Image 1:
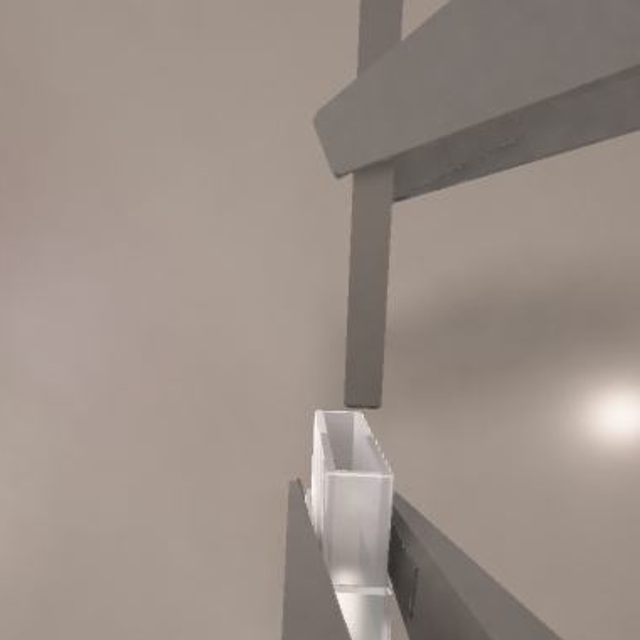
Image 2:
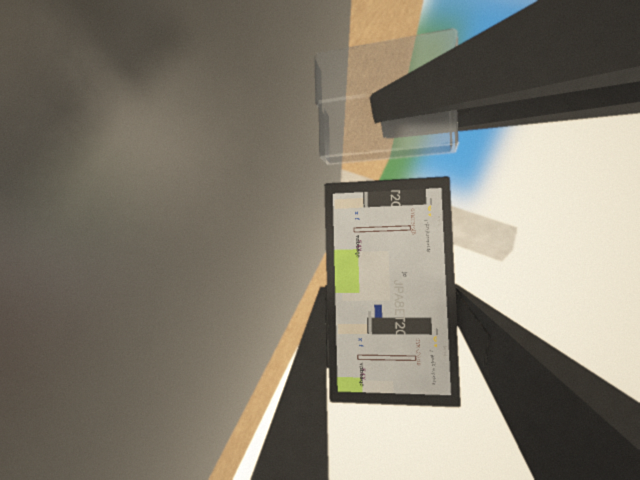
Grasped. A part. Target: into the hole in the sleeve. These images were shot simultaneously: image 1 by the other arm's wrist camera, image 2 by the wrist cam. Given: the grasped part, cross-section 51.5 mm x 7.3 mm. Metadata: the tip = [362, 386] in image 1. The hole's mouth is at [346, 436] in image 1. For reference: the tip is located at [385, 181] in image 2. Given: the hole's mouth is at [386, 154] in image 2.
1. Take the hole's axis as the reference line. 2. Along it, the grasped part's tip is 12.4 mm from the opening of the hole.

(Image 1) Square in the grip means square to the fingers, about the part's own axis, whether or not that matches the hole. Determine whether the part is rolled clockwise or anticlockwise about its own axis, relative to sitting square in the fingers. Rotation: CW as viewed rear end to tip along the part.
Anticlockwise

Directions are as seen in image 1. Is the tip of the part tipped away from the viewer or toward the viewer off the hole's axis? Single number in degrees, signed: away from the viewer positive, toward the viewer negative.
0

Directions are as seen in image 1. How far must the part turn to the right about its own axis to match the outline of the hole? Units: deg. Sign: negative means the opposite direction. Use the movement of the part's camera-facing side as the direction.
+7
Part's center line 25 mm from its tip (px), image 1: [367, 280]
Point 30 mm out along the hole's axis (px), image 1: [353, 312]
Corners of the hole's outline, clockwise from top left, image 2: [324, 157], [452, 144], [450, 151], [329, 163]
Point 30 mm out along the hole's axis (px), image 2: [388, 223]
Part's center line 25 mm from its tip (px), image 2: [387, 239]
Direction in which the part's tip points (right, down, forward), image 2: [-0.02, -1.00, 0.07]
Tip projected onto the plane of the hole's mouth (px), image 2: [384, 152]
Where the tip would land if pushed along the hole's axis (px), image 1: [359, 436]
